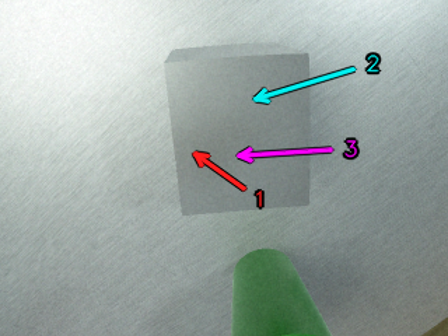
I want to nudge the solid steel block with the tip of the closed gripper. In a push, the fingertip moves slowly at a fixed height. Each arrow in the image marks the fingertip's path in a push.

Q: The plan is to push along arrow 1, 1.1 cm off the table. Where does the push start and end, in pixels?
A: From (244, 188) to (195, 154)

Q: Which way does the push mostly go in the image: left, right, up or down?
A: left

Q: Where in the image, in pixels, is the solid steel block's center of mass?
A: (233, 116)

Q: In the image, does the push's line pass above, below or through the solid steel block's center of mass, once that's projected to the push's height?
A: Below it

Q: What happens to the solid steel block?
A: It slides, and turns clockwise by about 15° (seen from above).
